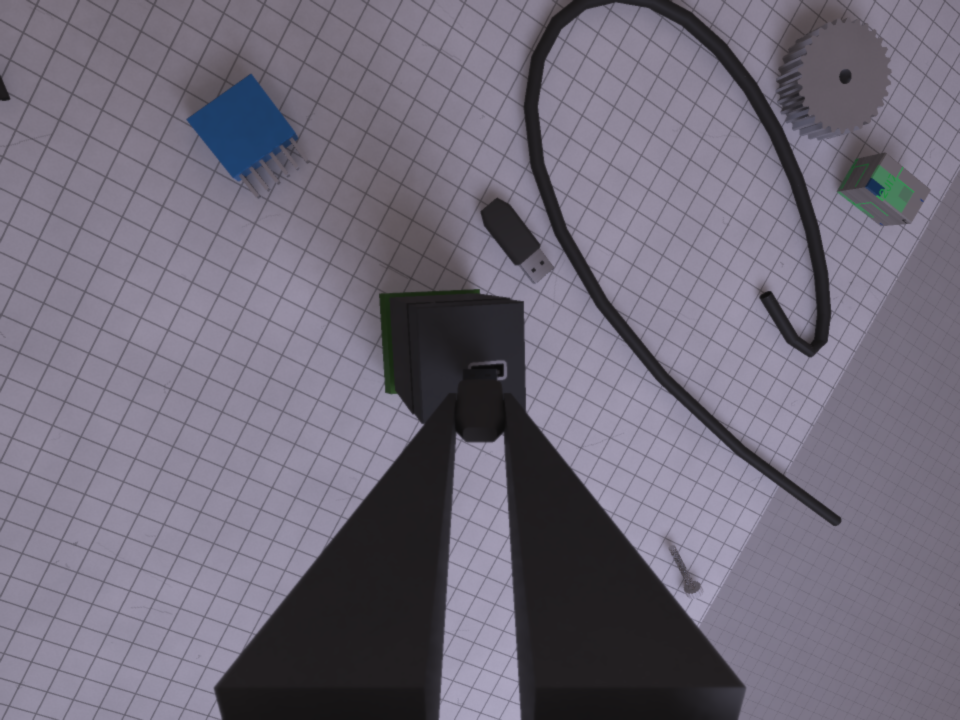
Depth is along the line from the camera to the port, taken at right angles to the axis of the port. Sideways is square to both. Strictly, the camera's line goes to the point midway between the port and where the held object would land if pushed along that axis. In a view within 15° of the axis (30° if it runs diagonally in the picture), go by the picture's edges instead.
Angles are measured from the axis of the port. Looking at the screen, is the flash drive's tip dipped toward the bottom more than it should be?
No
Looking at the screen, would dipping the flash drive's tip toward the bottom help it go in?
Yes
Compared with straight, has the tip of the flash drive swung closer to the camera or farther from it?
farther
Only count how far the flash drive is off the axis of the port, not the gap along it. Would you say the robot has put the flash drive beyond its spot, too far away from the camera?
No
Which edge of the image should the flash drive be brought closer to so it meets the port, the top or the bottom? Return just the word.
top
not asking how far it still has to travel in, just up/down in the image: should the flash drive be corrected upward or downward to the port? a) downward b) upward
b
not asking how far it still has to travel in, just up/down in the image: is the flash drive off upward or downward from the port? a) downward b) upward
a
